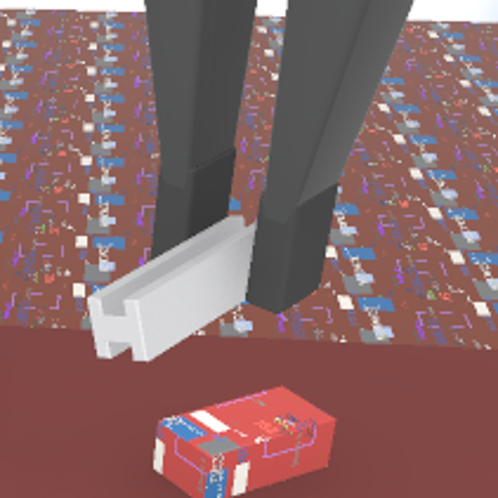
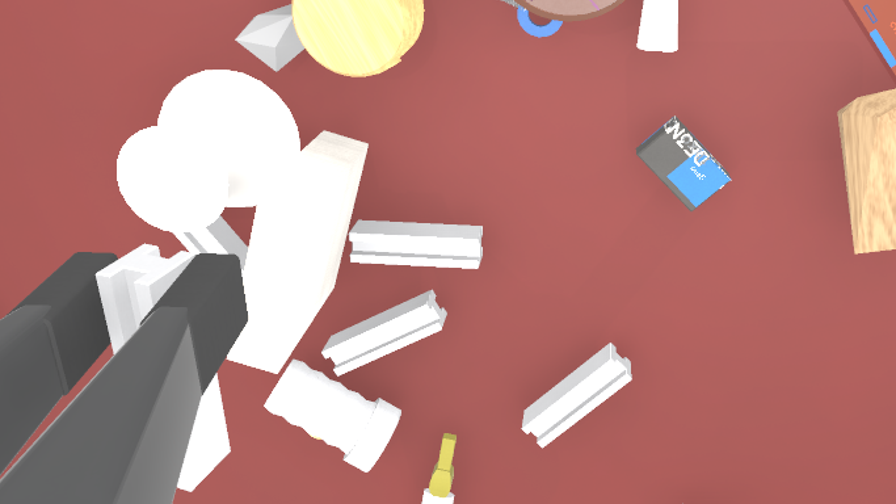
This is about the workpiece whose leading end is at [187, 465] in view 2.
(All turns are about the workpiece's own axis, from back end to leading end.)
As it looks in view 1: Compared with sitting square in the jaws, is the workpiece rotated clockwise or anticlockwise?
anticlockwise
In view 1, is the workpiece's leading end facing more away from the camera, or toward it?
toward
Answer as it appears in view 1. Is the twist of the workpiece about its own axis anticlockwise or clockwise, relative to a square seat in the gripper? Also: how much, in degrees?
18 deg anticlockwise
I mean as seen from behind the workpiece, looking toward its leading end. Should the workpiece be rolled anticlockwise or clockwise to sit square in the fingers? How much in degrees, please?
18 deg anticlockwise
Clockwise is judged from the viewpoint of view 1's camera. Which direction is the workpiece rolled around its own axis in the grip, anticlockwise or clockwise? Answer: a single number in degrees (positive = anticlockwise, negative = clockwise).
18
